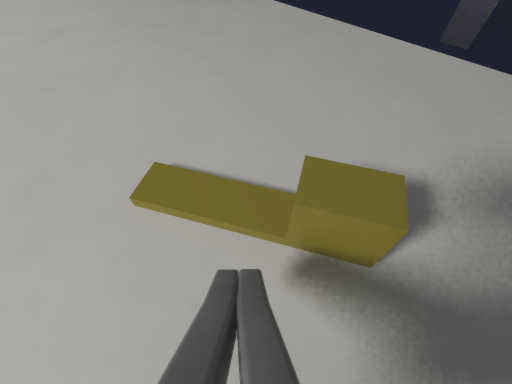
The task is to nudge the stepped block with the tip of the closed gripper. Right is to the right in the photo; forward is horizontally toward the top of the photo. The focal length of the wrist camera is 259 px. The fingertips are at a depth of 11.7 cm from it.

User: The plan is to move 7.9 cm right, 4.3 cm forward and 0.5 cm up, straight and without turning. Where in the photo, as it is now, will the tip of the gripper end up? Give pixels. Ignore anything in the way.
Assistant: (388, 201)

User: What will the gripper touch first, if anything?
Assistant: The stepped block

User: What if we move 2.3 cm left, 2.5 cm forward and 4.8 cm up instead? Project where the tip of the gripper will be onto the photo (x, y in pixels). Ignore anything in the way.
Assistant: (173, 175)

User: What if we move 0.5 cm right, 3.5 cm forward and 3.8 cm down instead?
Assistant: (251, 249)
